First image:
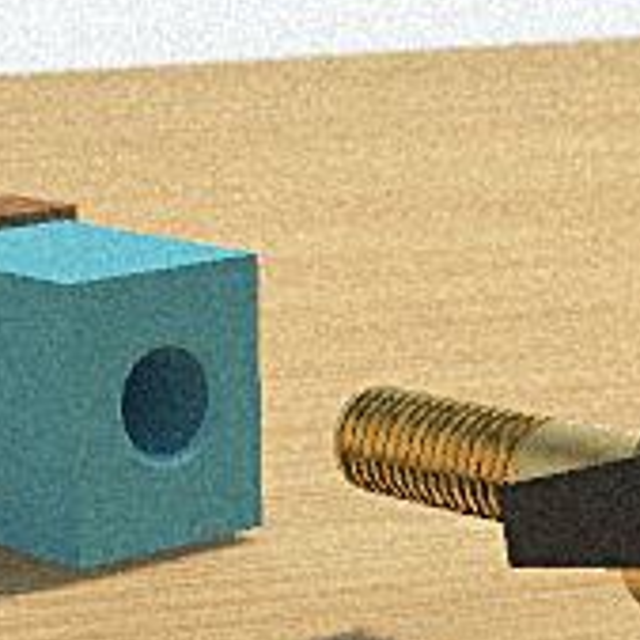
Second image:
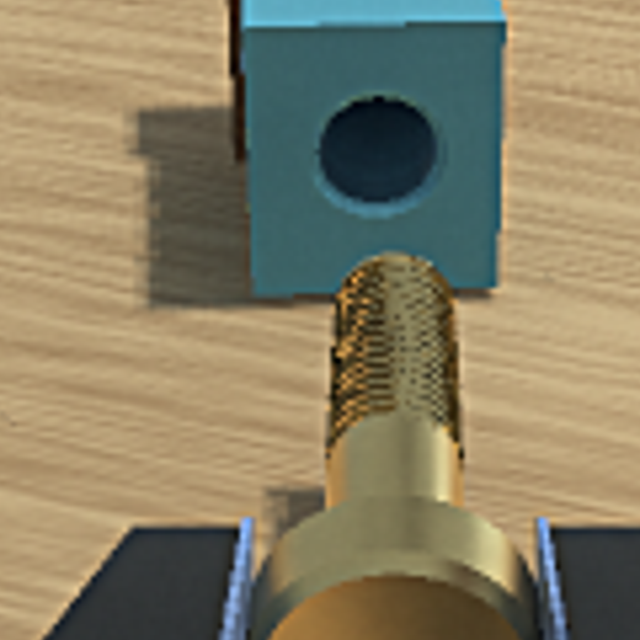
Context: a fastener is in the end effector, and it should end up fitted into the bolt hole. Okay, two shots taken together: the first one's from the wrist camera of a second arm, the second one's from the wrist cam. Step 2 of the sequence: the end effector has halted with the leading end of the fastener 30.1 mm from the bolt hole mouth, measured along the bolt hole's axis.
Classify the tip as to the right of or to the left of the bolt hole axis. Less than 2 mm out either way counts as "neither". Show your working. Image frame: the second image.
Tip at (394, 304), bolt hole at (378, 155)
Gap along the axis ≈ 30.1 mm
Pushed straight in, it lands at (370, 141)
Its miss has a component of 6.2 px left
Scale that way ≈ 10.81 px/mm
Offset = 6.2 / 10.81 = 0.6 mm
Answer: neither
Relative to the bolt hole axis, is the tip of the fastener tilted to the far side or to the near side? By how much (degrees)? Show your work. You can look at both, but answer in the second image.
If it were straight, the fastener would be seen about 31° from end-on
It's seen about 28° from end-on
Its back end leans 31 - 28 = 3° to the near side, so its tip points to the far side
Answer: Far side, 3°
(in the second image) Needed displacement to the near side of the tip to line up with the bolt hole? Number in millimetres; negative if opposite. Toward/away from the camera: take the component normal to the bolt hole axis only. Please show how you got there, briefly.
The second image: tip at (394, 304), bolt hole at (378, 155)
The first image: tip at (372, 437), bolt hole at (171, 402)
Let g be the gap along the axis, d the offset away from the second image's camera, and s the offset to the right in the second image
s ≈ -0.6 mm
In the second image it looks 12.2 mm out along the axis: 0.45 g + 0.89 d = 12.2
In the first image it looks 18.5 mm out along the axis: 0.65 g + 0.34 d + 0.68 s = 18.5
Solving: g = 29.8 mm, d = -1.4 mm
Answer: -1.4
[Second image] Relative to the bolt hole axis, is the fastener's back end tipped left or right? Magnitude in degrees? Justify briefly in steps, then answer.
Tip at (394, 304)
30 mm back along its center line: (394, 511)
If it were straight, that would be at (427, 522)
The difference has a component of 30.5 px left
At about 14.38 px/mm, that's 30.5 / 14.38 = 2.1 mm
Its back end leans asin(2.1 / 30) = 4° that way, so its tip points right
Answer: Left, 4°
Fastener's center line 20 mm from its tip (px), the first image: (517, 468)
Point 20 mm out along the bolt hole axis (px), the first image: (305, 434)
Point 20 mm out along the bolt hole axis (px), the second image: (394, 259)
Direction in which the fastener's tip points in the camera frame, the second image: [0.00, -0.58, 0.81]
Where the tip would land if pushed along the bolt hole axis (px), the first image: (164, 389)
